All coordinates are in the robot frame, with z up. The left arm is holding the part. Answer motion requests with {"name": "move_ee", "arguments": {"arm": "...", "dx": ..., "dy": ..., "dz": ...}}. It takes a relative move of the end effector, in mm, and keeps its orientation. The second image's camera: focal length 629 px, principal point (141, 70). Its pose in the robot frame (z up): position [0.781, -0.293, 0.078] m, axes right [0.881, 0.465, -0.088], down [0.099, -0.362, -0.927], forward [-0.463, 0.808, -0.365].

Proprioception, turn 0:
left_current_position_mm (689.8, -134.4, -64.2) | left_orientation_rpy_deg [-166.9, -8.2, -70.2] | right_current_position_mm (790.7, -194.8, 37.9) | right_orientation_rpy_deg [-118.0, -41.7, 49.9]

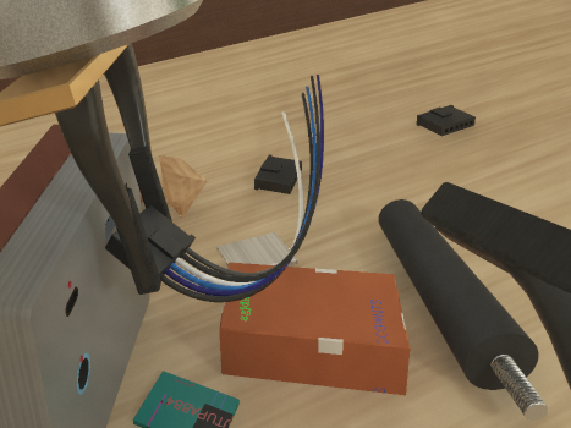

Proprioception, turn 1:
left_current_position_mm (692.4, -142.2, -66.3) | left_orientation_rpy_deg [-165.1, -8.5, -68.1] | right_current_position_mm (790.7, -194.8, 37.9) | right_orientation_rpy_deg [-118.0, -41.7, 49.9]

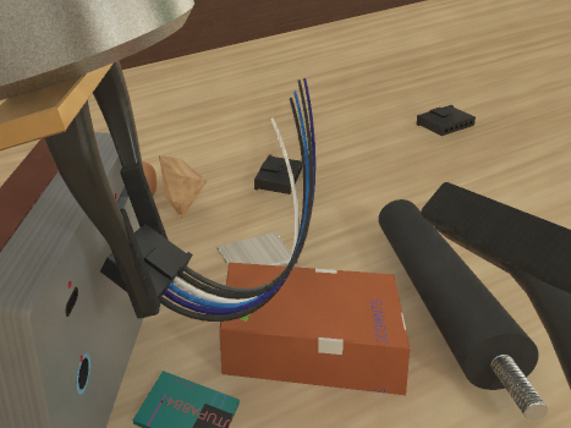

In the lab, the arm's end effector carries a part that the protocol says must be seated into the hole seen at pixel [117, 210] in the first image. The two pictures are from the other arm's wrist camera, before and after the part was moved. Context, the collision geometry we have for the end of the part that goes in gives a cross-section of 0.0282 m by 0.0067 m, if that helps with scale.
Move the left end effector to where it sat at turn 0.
{"name": "move_ee", "arguments": {"arm": "left", "dx": -2.6, "dy": 7.8, "dz": 2.1}}
